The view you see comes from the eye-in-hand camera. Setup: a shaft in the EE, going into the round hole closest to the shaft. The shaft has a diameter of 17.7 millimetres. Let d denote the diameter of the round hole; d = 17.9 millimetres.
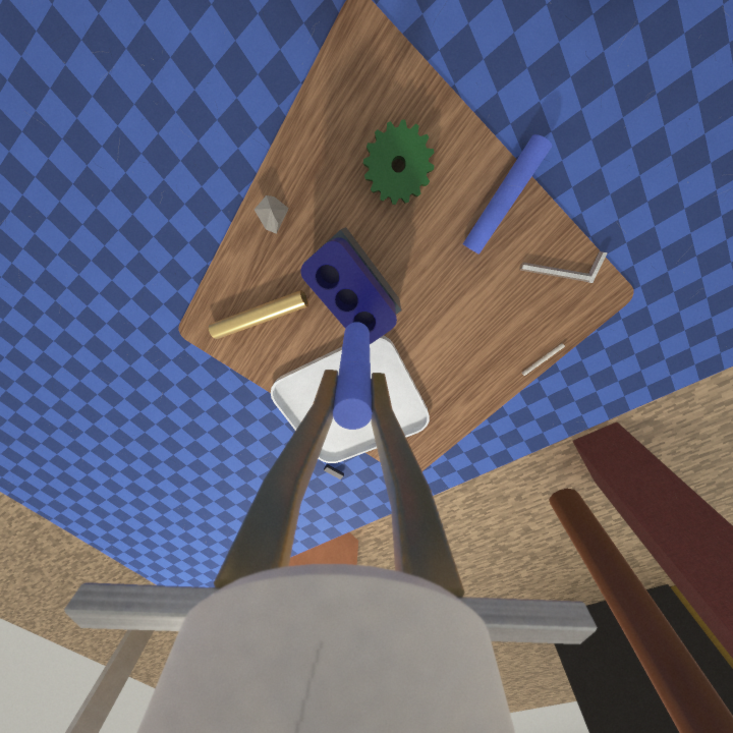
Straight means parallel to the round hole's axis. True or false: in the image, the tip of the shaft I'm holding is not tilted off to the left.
False
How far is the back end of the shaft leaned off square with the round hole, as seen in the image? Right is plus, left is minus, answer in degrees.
3.3°
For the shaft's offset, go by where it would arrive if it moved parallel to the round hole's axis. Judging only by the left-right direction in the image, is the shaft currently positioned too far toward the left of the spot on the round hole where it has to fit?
Yes
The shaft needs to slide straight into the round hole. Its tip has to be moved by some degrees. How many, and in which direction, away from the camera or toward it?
2.0 degrees, away from the camera.
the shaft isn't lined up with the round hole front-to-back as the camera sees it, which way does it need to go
back, away from the camera
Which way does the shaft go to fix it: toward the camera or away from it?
Away from the camera, 1.6 mm.
